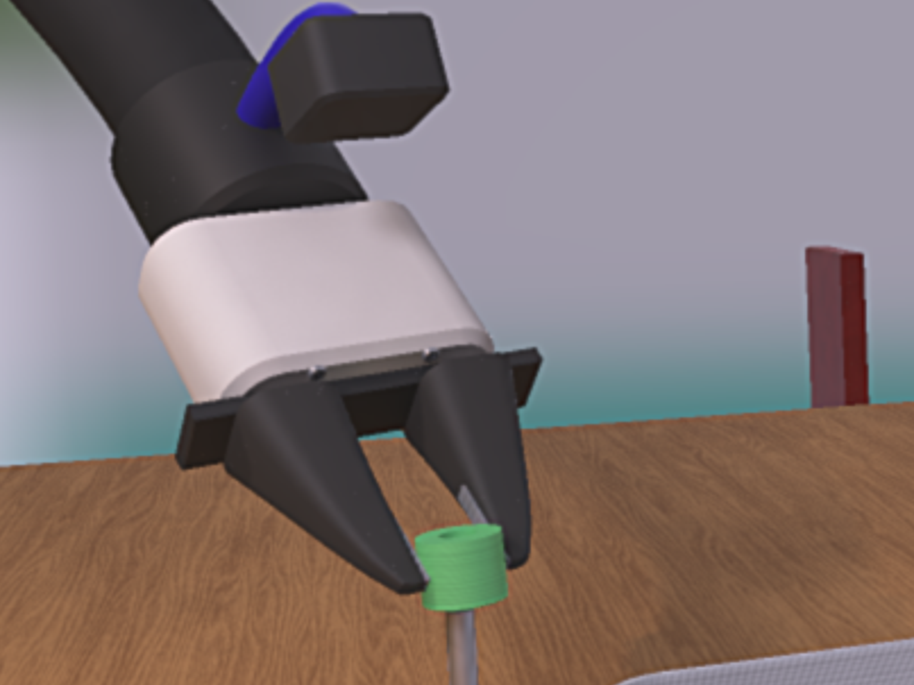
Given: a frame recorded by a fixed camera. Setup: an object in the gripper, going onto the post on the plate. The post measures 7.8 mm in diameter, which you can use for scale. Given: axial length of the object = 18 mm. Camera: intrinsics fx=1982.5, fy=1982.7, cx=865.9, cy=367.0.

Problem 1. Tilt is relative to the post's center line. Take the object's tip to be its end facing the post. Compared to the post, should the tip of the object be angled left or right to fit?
Left.
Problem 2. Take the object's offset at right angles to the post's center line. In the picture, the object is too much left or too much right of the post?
Too much right
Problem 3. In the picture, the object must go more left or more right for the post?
More left
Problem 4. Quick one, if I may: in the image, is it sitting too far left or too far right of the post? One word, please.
right
